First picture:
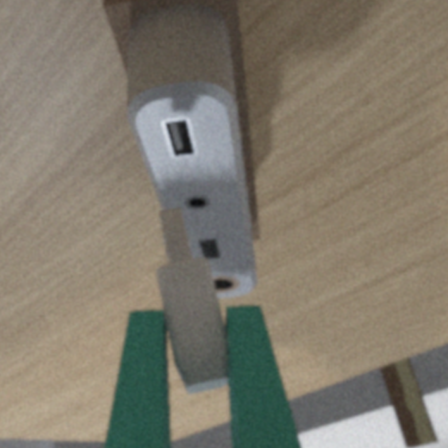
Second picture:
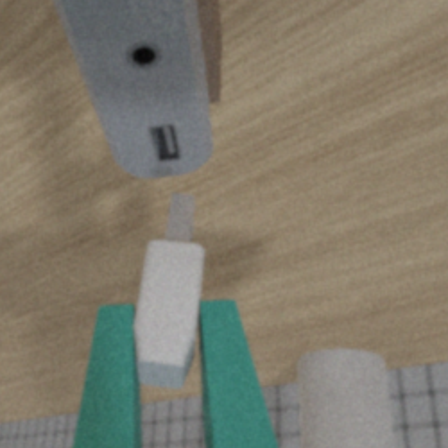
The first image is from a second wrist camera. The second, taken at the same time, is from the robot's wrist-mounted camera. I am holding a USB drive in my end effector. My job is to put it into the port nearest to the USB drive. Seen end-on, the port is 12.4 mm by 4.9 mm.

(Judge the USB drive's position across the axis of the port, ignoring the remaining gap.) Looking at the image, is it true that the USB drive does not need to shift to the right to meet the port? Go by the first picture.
No
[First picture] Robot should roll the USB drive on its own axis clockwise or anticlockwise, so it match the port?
anticlockwise
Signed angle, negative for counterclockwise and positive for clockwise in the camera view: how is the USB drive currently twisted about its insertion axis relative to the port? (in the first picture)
7°
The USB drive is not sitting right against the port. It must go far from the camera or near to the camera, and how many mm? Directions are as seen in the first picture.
Near to the camera, by 2.9 mm.
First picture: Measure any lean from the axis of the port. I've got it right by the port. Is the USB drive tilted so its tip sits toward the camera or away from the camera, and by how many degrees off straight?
Tip toward the camera, 6°
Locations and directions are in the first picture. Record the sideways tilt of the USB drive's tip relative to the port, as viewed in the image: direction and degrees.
Left, 10°
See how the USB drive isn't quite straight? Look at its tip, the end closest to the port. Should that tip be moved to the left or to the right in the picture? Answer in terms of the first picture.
Right
